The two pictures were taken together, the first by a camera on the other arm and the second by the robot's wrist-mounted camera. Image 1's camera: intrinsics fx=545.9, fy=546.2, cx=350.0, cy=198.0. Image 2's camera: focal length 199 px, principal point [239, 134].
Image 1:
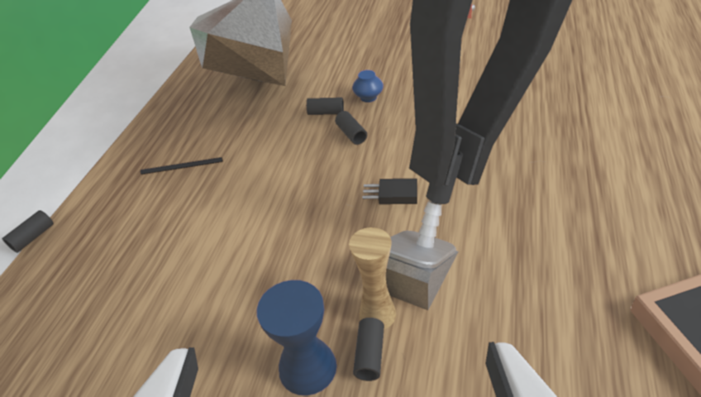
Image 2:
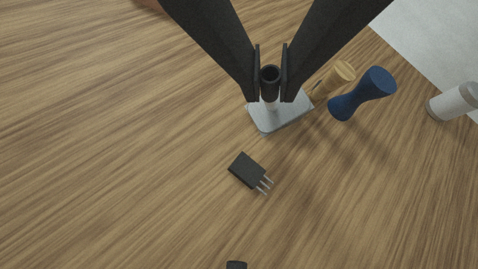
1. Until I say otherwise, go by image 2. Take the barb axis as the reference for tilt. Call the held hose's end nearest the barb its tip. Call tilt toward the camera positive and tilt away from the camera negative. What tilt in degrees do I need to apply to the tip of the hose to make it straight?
-7°
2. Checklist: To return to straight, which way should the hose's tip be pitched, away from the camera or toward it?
The tip should be pitched 7° away from the camera.
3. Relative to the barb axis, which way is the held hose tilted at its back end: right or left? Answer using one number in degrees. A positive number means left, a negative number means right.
-7
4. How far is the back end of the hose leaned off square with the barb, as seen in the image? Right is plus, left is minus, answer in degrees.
7°
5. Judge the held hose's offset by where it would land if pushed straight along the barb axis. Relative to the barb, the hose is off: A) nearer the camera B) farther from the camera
B
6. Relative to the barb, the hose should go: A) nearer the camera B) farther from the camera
A
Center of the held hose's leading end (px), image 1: [437, 199]
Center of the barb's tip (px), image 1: [434, 202]
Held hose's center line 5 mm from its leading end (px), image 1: [440, 190]
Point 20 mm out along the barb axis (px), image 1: [444, 164]
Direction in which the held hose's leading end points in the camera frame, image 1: [-0.19, 0.90, 0.39]
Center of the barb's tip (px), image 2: [269, 97]
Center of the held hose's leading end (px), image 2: [269, 94]
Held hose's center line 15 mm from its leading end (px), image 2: [270, 83]
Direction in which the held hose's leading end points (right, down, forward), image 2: [0.13, 0.26, 0.96]
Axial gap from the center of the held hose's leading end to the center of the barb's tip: 0.002 m
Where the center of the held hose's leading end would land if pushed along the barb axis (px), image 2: [270, 95]
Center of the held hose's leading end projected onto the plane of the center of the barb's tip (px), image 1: [436, 203]
